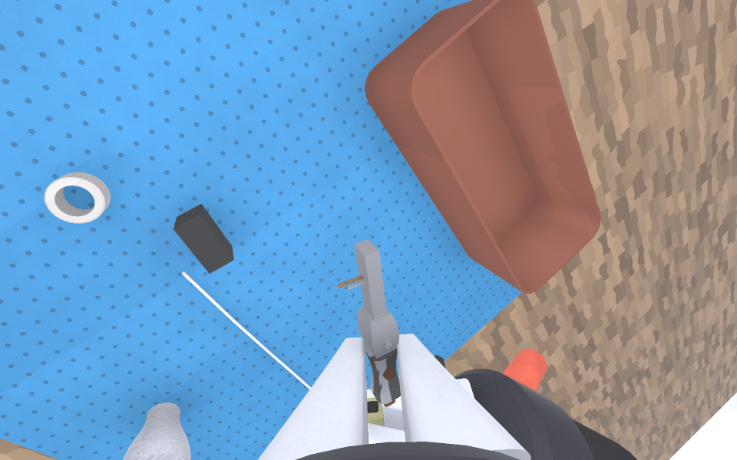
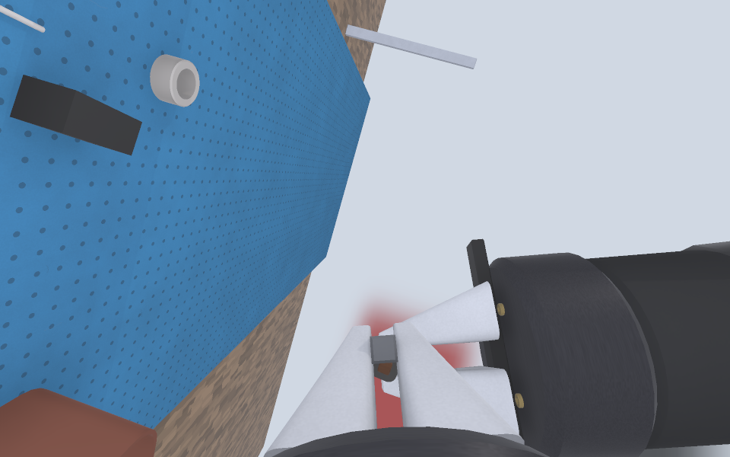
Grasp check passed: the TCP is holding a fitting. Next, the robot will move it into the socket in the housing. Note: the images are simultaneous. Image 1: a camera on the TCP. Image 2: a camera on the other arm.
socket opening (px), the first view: [372, 406]
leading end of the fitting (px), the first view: [388, 400]
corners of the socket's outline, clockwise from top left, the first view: [365, 401], [378, 400], [378, 412], [365, 413]
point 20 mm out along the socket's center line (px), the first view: [367, 370]
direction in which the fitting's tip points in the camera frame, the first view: [0.12, 0.86, 0.50]
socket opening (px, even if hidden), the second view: [383, 349]
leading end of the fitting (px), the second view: [384, 367]
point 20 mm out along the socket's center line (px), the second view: [383, 349]
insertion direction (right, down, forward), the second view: [-0.06, -0.33, -0.94]
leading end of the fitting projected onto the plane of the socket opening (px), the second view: [384, 367]
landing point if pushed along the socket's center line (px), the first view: [388, 405]
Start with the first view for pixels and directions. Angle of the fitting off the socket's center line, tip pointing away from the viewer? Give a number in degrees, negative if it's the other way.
1
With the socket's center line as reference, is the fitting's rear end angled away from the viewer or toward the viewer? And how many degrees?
toward, 1°
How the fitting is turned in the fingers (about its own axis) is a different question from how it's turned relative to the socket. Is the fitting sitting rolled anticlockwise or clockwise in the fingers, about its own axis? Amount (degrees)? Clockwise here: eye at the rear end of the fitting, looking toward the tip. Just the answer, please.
anticlockwise, 25°
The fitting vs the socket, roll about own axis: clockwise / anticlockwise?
anticlockwise
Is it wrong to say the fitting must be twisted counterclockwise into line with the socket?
Yes
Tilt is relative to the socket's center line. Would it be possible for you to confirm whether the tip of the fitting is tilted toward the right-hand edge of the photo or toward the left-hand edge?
It is tilted toward the right-hand edge.
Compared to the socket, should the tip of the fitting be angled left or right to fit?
Left.
